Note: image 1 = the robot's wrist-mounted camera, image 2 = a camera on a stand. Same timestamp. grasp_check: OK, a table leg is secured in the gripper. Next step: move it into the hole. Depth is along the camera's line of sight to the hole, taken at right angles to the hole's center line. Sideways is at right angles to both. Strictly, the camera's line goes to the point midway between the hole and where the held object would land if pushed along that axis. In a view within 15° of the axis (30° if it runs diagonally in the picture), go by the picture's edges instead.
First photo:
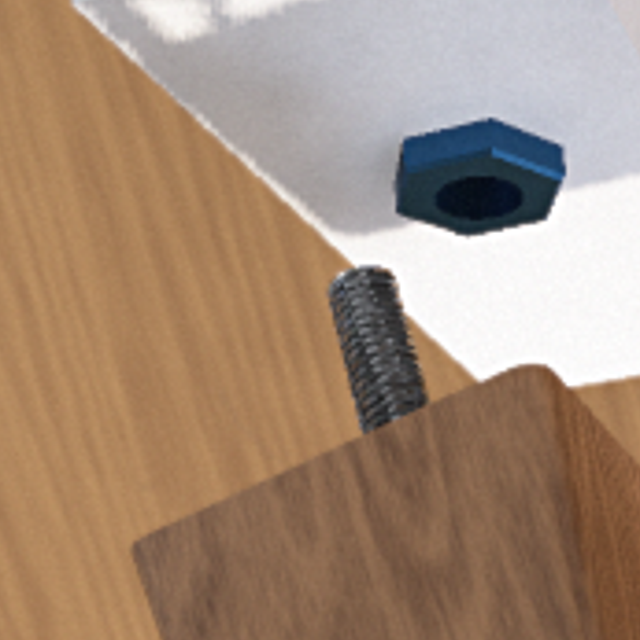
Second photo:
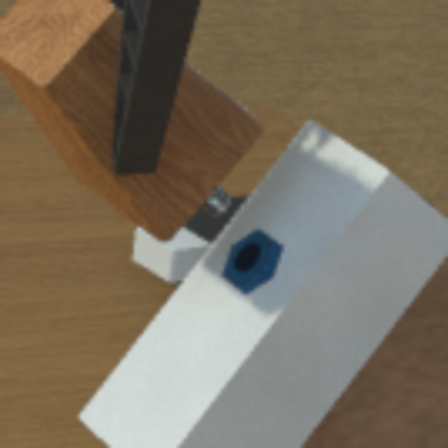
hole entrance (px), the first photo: (479, 198)
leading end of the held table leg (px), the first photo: (362, 285)
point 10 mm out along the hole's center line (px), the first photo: (482, 307)
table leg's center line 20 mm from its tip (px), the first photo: (416, 494)
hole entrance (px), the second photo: (247, 257)
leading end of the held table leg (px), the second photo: (218, 203)
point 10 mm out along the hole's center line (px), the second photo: (217, 234)
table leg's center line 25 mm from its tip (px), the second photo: (165, 148)
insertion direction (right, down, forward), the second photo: [0.55, 0.50, 0.67]
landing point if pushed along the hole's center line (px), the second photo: (244, 223)
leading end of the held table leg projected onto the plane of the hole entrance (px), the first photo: (361, 189)

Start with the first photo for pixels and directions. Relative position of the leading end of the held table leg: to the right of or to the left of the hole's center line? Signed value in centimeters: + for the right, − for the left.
-1.0

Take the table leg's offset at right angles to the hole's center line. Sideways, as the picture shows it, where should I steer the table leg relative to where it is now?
Further right

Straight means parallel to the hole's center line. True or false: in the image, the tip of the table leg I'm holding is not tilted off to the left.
False

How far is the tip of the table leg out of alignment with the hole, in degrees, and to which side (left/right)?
12 degrees, left

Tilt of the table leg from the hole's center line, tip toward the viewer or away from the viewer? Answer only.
away

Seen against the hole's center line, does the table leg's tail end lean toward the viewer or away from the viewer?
toward

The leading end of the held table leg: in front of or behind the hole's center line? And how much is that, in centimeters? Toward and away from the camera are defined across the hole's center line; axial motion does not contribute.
in front, 0.2 cm

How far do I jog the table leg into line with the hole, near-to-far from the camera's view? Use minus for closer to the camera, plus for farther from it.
+2 mm

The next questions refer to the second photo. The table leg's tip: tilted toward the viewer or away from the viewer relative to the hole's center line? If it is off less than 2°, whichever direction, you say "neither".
away

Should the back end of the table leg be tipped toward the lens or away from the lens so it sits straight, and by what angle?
Away from the lens, 15°
